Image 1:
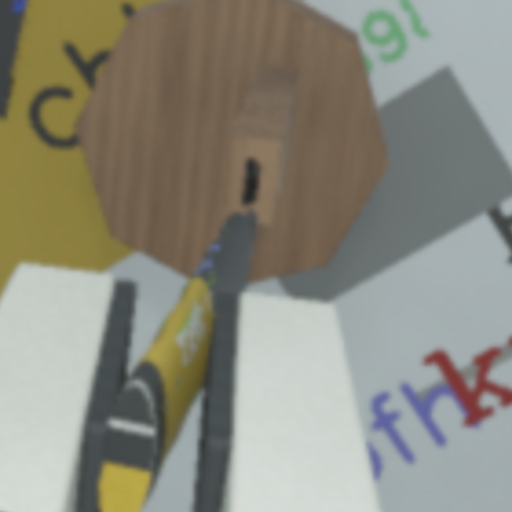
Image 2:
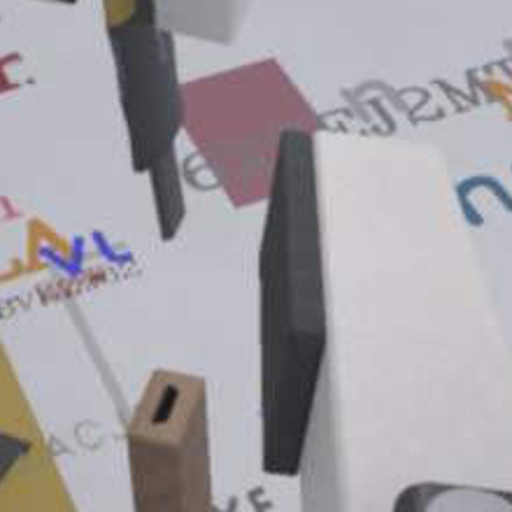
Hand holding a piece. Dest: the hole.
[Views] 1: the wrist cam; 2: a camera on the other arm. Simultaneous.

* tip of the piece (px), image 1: [251, 233]
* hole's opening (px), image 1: [251, 182]
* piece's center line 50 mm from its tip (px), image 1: [137, 441]
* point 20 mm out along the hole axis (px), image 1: [237, 230]
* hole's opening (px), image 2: [166, 404]
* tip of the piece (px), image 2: [175, 225]
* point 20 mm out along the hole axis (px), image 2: [156, 287]
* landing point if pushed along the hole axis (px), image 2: [186, 393]
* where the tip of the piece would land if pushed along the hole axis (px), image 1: [268, 166]
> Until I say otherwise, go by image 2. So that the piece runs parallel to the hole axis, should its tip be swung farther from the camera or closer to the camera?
farther
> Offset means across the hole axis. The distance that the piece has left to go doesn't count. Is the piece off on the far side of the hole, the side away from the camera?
Yes
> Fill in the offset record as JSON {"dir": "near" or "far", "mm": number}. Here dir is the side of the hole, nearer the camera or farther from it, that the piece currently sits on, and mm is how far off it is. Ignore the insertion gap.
{"dir": "far", "mm": 1.6}
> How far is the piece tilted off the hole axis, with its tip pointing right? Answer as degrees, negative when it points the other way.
5
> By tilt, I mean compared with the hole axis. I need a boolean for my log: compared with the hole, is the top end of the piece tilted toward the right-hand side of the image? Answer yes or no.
no
